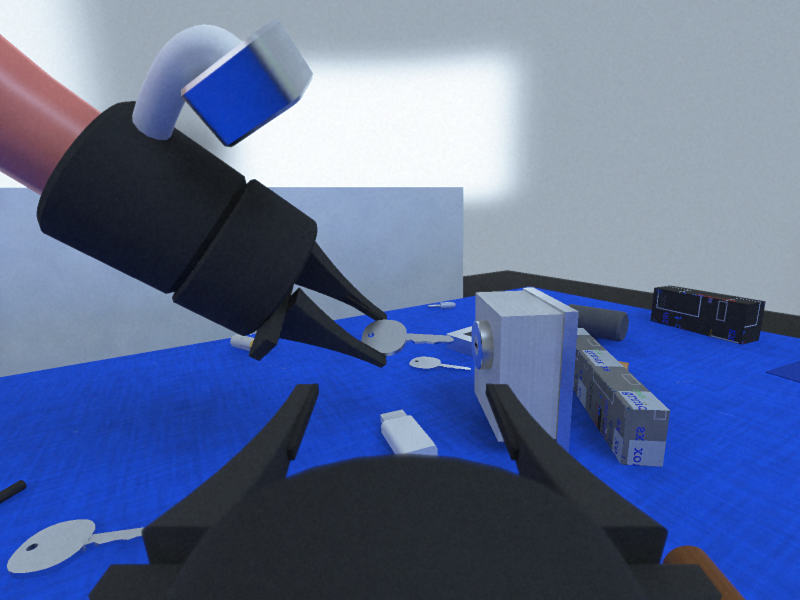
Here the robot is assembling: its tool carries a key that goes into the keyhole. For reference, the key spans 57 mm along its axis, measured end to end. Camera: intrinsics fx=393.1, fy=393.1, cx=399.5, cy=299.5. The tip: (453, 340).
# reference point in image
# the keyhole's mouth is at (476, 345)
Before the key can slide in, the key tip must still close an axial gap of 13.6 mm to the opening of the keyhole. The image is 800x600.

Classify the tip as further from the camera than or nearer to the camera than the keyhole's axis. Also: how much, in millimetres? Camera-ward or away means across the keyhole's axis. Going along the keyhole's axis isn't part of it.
Hard to tell from this view: somewhere between 3 mm nearer and 10 mm further. A closer look or another angle would help.
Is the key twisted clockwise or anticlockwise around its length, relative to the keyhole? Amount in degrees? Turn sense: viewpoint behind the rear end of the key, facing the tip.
Unclear from this view: somewhere between 51° clockwise and 7° clockwise. A closer look or another angle would help.
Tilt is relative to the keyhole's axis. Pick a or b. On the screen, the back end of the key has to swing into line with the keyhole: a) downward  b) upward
a
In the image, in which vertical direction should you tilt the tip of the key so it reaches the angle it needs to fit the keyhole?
Up
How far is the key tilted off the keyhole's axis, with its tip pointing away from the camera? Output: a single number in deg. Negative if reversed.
-10
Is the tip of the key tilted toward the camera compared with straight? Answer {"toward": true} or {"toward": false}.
{"toward": true}
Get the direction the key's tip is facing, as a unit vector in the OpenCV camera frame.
[0.99, 0.04, -0.15]
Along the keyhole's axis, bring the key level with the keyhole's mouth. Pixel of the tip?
(475, 339)
